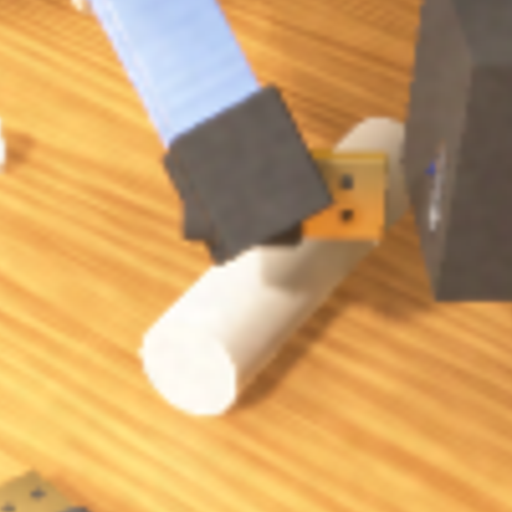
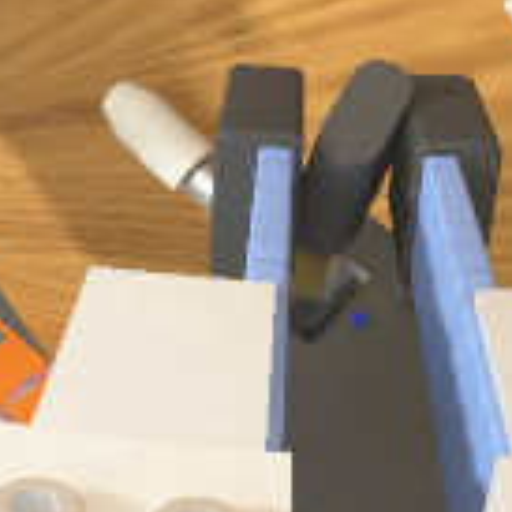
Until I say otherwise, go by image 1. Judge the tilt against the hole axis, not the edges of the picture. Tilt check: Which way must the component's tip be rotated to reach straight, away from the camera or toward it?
The tip must be rotated 4.4° away from the camera.

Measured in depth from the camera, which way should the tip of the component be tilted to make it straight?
Away from the camera

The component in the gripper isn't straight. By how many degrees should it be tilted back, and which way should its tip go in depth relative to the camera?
4.4°, tip away from the camera

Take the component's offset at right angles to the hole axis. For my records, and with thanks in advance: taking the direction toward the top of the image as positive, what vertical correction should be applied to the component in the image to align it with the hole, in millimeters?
+1 mm

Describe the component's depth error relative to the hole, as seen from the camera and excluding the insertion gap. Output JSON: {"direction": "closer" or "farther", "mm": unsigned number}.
{"direction": "closer", "mm": 2}

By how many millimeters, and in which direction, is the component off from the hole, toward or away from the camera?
2 mm toward the camera

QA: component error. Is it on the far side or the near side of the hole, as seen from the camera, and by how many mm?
Near side, 2 mm
